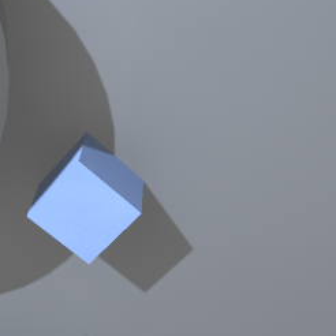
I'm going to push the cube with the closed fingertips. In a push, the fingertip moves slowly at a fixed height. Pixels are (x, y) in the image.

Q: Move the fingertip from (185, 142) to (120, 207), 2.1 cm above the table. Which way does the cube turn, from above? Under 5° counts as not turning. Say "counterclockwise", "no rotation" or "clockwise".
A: clockwise
